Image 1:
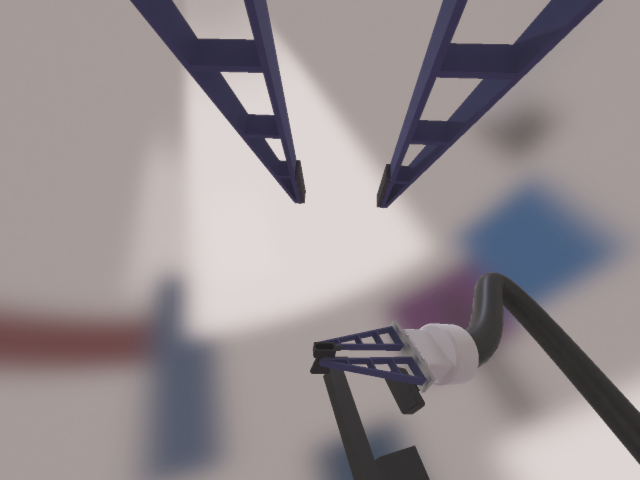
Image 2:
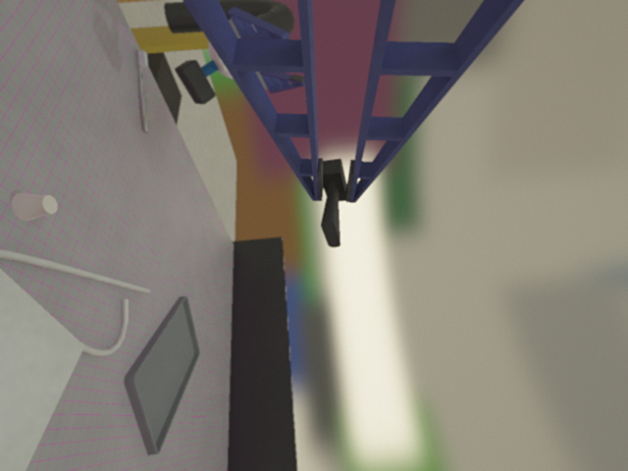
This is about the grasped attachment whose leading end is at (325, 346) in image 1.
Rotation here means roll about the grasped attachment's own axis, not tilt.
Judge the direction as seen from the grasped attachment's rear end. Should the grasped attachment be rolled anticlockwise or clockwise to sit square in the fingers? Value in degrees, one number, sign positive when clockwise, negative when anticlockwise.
13
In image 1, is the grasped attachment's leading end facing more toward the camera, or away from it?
Toward
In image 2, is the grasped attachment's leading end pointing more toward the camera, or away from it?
Away
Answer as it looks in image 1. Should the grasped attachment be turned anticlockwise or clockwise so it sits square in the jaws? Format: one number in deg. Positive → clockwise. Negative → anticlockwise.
-13
